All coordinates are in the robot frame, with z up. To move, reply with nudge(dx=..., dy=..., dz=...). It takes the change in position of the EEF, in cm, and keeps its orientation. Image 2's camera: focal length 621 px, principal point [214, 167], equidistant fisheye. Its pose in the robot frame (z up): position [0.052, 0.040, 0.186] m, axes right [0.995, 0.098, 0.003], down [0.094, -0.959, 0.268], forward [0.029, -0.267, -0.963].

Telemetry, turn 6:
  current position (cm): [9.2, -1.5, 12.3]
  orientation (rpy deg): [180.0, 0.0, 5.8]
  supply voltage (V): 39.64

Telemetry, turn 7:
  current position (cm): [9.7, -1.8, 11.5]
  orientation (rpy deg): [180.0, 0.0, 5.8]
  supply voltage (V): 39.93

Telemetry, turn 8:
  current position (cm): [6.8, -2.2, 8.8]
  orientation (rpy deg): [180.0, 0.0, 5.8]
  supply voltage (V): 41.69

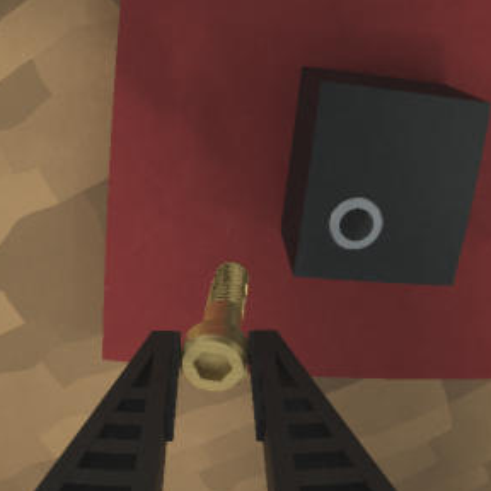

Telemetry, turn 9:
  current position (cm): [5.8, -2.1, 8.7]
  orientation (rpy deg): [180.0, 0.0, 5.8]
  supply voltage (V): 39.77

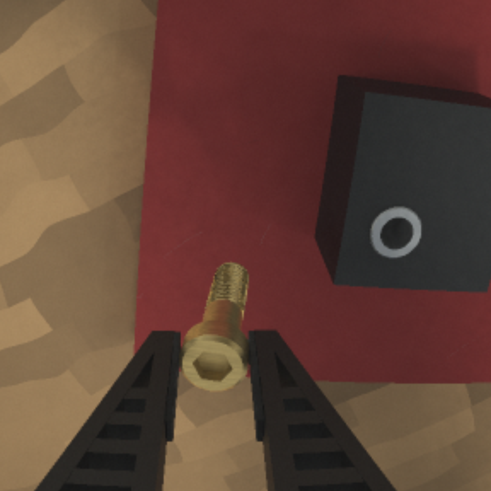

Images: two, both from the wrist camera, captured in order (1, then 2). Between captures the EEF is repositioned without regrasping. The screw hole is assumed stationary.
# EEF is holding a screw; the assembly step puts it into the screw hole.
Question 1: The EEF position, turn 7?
[9.7, -1.8, 11.5]
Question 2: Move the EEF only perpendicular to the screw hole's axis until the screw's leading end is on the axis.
nudge(dx=4.0, dy=1.0, dz=0.0)
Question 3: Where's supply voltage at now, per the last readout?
39.77 V
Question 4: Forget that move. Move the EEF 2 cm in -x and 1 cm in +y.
nudge(dx=-2.0, dy=1.0, dz=0.0)
